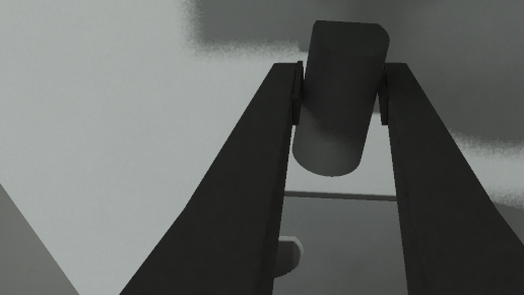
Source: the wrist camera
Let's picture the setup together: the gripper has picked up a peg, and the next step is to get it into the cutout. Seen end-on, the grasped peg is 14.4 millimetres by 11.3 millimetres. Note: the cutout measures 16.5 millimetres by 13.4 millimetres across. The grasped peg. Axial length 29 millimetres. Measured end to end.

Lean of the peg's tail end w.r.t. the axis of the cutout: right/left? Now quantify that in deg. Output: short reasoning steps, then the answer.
Tip at (326, 152)
20 mm back along its center line: (343, 74)
If it were straight, that would be at (331, 64)
The difference has a component of 11.3 px right
At about 5.18 px/mm, that's 11.3 / 5.18 = 2.2 mm
Its tail end leans asin(2.2 / 20) = 6° that way, so its tip points left
=> right, 6°
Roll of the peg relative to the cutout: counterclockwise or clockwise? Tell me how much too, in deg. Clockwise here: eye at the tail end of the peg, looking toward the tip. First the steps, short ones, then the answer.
Across its tip, its midline runs from (292, 151) to (360, 153)
Matched to the cutout, that would run from (292, 147) to (360, 157)
So it's rolled about 10° counterclockwise
=> counterclockwise, 10°
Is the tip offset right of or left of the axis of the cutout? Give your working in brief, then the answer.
Tip at (326, 152), cutout at (262, 251)
Gap along the axis ≈ 24.4 mm
Pushed straight in, it lands at (321, 247)
Its miss has a component of 58.9 px right
Scale that way ≈ 4.58 px/mm
Offset = 58.9 / 4.58 = 12.9 mm
=> right
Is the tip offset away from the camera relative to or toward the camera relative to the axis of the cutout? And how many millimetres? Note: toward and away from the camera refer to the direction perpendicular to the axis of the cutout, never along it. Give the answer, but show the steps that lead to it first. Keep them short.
Tip at (326, 152), cutout at (262, 251)
Gap along the axis ≈ 24.4 mm
Pushed straight in, it lands at (321, 247)
Its miss has a component of 5.7 px away from the camera
Scale that way ≈ 2.93 px/mm
Offset = 5.7 / 2.93 = 1.9 mm
=> away, 1.9 mm
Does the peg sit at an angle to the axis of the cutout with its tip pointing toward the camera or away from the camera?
away
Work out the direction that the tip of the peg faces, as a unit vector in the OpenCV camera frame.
[-0.17, 0.80, 0.58]
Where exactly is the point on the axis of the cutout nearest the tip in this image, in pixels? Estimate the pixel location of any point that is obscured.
(263, 155)
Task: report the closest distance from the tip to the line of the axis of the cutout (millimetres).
13.0 mm
